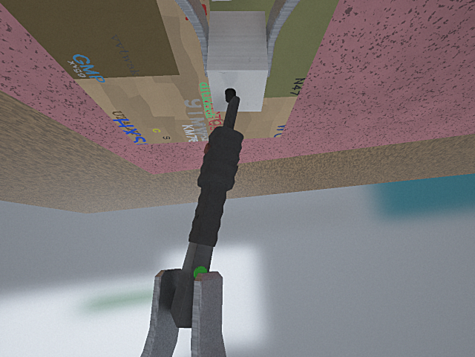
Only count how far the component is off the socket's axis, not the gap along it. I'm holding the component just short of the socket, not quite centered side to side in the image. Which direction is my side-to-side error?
Rightward.
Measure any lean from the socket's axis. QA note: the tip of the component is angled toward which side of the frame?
Right
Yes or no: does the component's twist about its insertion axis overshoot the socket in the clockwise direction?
Yes
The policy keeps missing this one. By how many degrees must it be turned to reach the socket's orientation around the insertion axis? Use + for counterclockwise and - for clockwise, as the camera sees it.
26°
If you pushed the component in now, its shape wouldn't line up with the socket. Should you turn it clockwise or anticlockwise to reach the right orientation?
Turn it anticlockwise.
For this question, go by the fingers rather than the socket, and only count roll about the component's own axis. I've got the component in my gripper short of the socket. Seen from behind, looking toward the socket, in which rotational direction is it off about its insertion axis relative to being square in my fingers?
Counter-clockwise
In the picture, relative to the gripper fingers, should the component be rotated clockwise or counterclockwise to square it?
It should be rotated clockwise.
